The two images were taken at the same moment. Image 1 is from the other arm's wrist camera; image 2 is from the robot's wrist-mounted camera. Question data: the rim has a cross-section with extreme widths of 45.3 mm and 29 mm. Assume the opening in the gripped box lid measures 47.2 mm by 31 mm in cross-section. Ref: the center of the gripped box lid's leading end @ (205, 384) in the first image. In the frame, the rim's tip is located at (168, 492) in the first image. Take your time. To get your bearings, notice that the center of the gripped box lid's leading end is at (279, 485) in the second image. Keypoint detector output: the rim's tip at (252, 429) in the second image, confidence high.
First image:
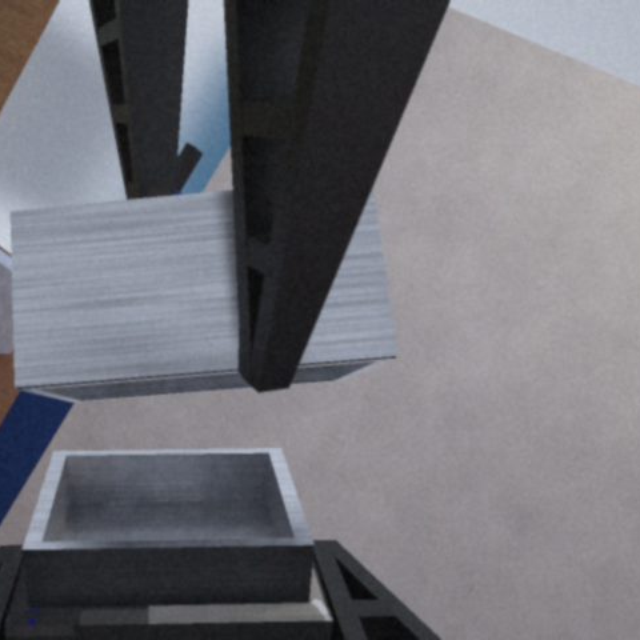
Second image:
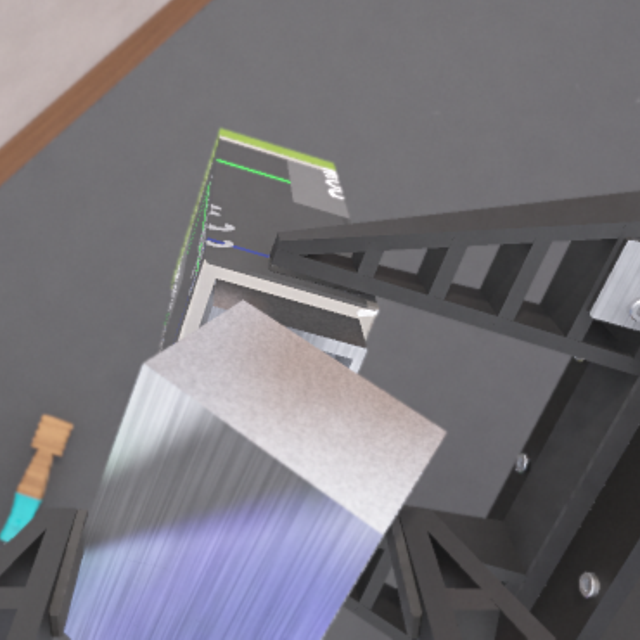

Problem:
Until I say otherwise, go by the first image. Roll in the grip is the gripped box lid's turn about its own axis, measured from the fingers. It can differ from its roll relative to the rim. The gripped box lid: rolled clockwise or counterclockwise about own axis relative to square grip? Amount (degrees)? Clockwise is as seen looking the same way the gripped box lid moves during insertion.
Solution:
Clockwise, 21°

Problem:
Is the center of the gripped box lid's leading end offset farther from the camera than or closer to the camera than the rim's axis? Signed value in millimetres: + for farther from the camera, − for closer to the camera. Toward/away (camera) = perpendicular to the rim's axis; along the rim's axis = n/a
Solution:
-2.2

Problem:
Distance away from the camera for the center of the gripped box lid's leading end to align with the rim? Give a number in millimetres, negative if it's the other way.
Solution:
2.2

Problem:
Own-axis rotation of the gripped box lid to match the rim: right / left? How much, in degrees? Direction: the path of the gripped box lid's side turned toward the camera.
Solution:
Right, 3°

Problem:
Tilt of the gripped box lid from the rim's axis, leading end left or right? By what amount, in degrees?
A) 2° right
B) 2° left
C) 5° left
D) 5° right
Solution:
D

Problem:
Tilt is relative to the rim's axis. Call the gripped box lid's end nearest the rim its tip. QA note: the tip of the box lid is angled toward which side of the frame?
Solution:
Right

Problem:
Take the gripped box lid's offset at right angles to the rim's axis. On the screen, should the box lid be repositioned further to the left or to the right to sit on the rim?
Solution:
It should be repositioned further to the left.

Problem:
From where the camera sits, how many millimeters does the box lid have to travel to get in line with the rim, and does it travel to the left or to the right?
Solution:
6.3 mm, to the left

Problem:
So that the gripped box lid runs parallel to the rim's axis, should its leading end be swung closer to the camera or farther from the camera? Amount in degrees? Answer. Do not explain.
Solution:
Farther, 30°

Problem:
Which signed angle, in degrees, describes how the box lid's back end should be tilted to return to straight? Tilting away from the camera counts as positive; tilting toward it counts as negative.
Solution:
-30°
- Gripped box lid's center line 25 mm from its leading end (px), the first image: (193, 237)
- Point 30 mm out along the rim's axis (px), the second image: (253, 548)
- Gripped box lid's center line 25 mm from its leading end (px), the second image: (193, 581)
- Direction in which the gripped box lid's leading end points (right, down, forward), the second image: [0.47, -0.24, 0.85]
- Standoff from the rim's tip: 22.0 mm
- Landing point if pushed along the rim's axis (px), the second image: (275, 405)
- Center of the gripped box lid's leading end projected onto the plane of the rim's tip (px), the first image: (204, 500)

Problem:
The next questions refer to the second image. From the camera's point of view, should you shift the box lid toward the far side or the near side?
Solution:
The far side
